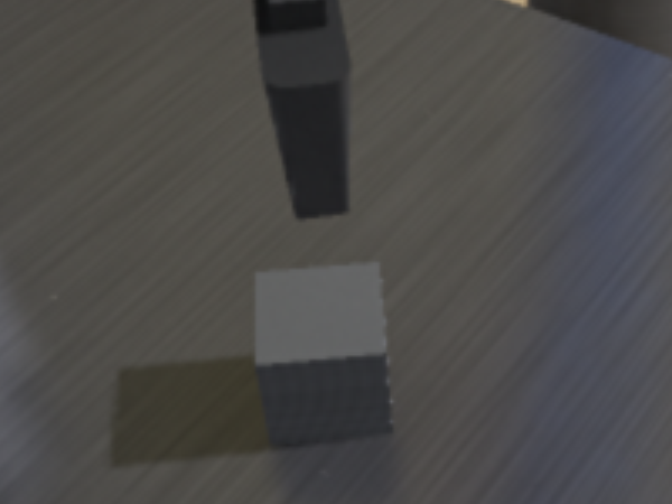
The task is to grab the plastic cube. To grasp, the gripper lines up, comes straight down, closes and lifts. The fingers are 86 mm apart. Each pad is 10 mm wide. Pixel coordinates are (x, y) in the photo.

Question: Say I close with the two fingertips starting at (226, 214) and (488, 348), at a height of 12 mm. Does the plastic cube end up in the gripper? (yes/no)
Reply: no
